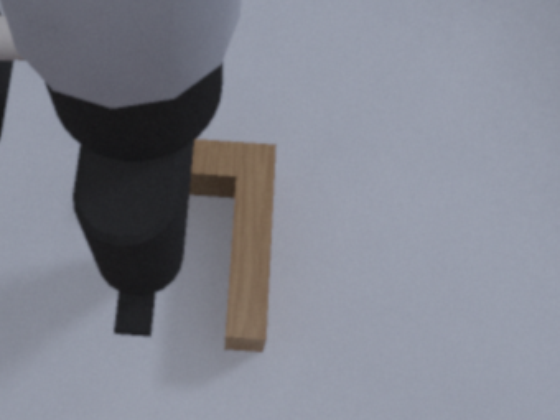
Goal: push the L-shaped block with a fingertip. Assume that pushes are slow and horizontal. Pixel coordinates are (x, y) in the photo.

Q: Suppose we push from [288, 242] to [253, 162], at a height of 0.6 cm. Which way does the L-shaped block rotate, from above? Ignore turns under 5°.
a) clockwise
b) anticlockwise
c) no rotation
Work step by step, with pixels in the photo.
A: In the photo, it goes mostly up.
The center of mass is at [228, 218]. Projected to the push's height, it's at [227, 224].
The push's line passes right of the center of mass.
Pushing up, right of the center of mass, turns it counterclockwise.
Answer: b
